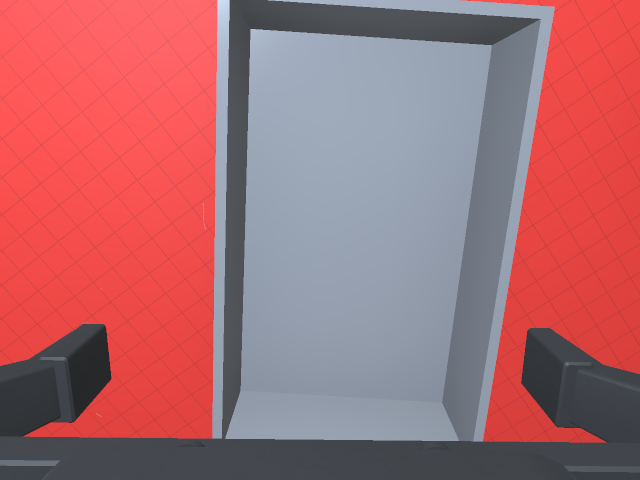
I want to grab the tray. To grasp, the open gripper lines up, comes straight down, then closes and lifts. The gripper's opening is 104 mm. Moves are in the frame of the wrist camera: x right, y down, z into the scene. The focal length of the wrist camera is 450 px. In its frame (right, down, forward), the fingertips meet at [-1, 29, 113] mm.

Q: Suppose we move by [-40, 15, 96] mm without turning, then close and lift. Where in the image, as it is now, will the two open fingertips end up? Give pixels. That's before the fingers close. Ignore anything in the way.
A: [119, 332] and [343, 334]

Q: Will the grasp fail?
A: No.
